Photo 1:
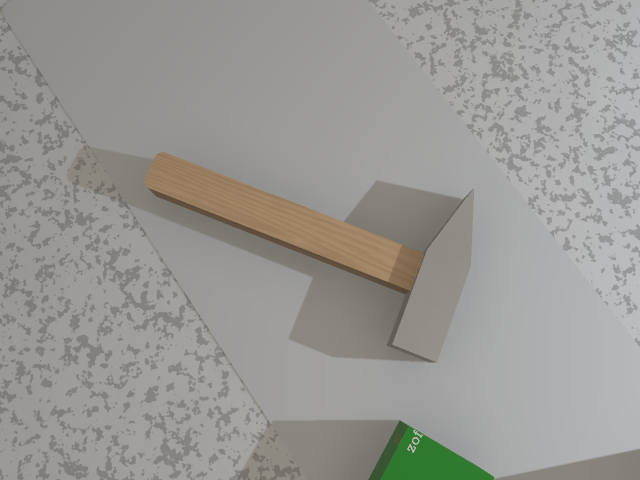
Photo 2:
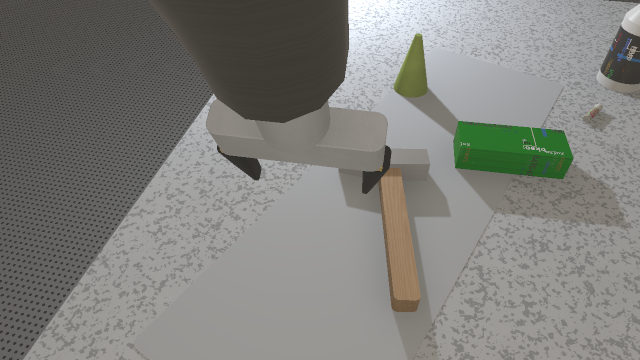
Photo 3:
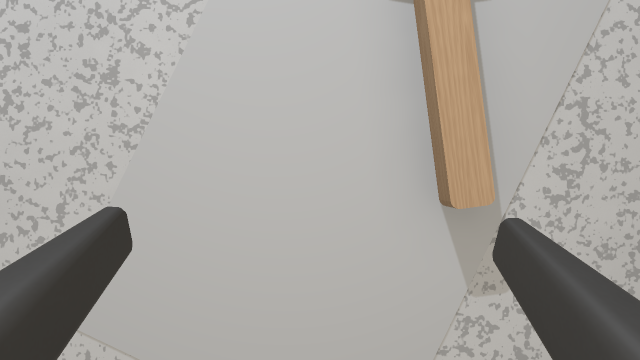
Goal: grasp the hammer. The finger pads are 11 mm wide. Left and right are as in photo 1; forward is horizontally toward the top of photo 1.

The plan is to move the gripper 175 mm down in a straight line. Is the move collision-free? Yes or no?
No
